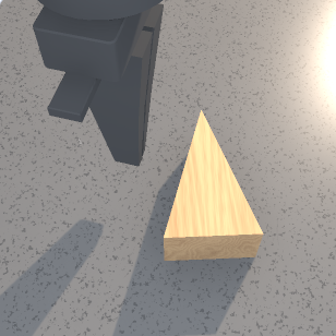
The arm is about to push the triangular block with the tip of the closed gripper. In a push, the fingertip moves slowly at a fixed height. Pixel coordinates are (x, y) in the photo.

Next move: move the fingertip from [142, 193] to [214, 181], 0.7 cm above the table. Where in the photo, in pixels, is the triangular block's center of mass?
[207, 202]

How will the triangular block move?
It slides, and turns clockwise by about 35° (seen from above).
